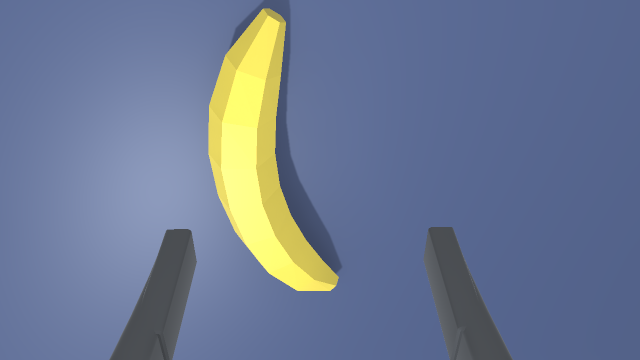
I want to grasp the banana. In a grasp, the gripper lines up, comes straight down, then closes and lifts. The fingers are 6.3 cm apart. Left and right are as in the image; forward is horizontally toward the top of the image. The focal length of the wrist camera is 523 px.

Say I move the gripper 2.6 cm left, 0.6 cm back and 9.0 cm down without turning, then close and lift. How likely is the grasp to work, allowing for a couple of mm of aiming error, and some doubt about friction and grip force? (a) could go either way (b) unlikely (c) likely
a

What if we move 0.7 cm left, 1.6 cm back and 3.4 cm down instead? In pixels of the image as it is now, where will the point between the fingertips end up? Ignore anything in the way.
[290, 214]

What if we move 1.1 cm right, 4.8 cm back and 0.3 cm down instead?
[344, 348]

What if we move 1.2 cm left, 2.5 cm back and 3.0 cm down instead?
[275, 241]

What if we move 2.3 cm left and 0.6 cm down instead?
[227, 231]
